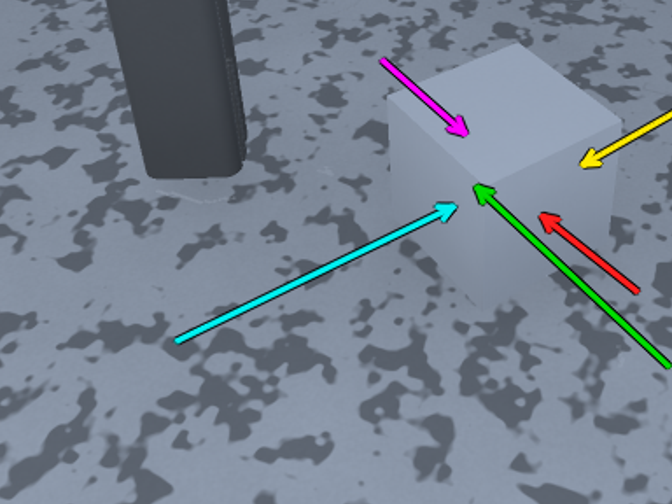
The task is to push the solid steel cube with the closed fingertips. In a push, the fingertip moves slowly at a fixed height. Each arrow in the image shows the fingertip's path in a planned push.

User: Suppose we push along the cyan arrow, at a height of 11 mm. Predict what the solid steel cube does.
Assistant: It slides along with almost no turn.
